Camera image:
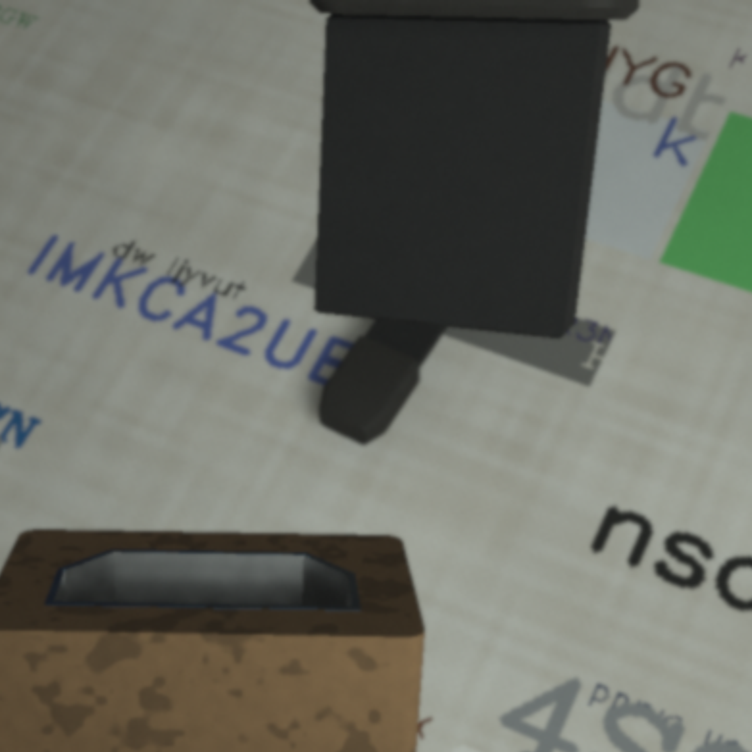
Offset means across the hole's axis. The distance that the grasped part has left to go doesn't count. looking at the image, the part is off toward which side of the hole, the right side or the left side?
the right side

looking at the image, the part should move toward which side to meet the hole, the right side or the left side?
the left side

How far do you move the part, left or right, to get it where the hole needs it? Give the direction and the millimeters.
14 mm left

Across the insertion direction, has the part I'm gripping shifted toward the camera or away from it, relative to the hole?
It has shifted away from the camera.
